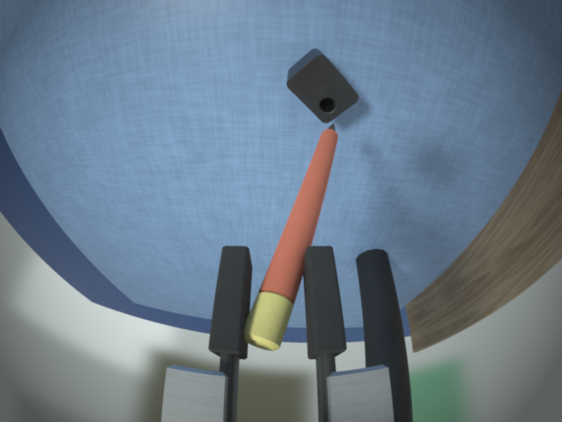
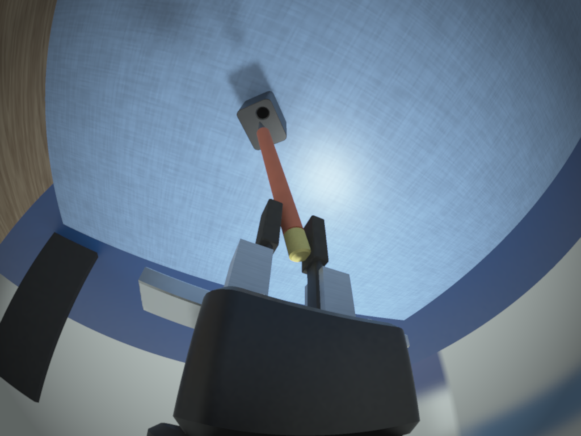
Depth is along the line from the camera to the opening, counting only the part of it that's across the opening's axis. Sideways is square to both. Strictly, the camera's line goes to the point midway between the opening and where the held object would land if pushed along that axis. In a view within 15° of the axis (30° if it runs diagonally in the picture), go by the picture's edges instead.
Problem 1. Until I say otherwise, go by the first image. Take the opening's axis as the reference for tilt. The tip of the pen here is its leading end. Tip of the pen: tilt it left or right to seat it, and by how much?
Left by 12.0°
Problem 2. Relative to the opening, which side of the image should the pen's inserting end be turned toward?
Left
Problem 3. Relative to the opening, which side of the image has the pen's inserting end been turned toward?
Right
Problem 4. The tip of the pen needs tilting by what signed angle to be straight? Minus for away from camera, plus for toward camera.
+7.9°
